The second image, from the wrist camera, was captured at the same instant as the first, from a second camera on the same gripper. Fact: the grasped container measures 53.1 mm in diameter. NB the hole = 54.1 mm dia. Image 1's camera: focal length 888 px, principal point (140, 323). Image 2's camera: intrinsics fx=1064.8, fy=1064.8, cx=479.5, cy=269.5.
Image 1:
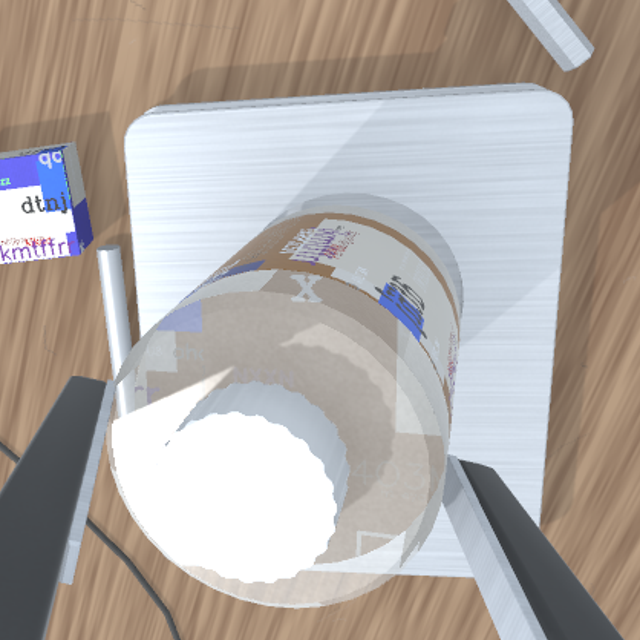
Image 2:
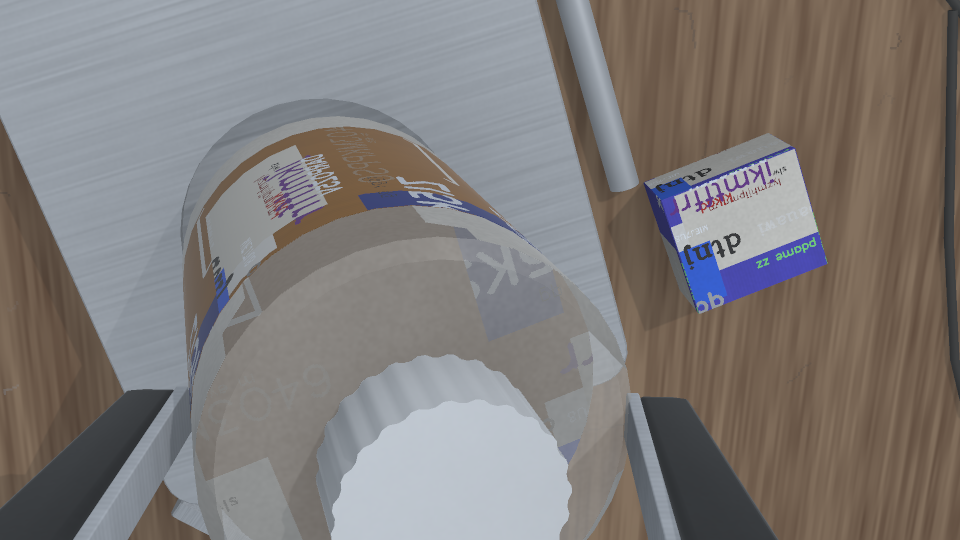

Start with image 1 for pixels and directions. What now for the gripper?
Tilt the grasped container's back end 9.6° right and 3.8° away from the camera, pivoting on its leading end. Move the grasped container 2.0 mm right and 0.8 mm away from the camera. Then slide it straight in.
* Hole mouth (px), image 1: (345, 303)
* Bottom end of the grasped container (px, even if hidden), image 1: (337, 319)
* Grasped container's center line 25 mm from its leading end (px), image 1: (319, 354)
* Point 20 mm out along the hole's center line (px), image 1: (348, 333)
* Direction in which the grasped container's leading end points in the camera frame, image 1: [0.35, -0.29, 0.89]
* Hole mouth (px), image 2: (324, 238)
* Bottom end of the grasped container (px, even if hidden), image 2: (333, 258)
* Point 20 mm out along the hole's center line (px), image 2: (319, 272)
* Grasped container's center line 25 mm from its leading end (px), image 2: (356, 306)
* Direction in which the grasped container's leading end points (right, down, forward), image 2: [-0.27, -0.32, 0.91]
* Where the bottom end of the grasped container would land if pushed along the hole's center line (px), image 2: (335, 238)
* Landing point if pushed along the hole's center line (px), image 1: (336, 301)
